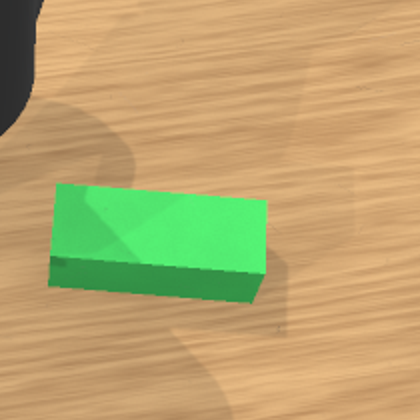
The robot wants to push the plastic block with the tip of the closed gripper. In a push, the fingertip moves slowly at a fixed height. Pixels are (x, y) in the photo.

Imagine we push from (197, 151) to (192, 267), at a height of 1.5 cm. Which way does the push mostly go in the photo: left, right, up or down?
down

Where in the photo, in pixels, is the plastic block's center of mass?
(155, 244)

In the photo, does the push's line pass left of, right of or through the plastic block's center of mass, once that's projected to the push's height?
Right of it

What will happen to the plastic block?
It slides, and turns clockwise by about 45° (seen from above).
